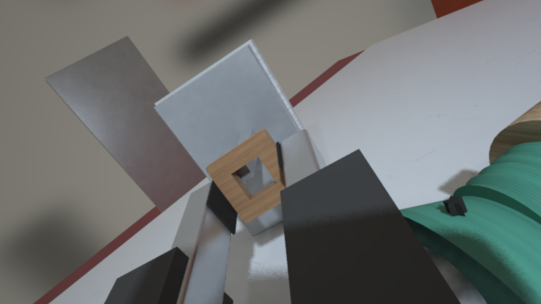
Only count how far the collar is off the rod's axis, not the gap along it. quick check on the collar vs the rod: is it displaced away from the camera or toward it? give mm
toward the camera, 2.0 mm
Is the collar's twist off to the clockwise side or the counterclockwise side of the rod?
counterclockwise
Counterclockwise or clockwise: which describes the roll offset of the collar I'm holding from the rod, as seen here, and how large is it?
Counterclockwise, 3°.
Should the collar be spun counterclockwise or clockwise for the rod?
Clockwise
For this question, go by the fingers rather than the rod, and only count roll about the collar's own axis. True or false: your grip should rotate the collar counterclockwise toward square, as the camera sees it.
False
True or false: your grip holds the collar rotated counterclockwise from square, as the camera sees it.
True
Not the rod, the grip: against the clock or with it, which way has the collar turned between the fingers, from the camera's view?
against
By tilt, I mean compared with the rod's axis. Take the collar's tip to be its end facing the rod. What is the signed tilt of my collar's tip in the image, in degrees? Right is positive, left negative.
6°
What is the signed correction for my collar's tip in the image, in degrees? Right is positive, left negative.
-6°
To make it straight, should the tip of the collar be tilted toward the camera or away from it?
The tip should be tilted 6° toward the camera.
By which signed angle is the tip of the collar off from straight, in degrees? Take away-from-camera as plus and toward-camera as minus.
+6°
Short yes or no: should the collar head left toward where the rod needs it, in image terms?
Yes
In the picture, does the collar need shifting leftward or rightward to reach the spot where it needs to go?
It needs shifting leftward.
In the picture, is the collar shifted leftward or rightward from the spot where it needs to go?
It's shifted rightward.
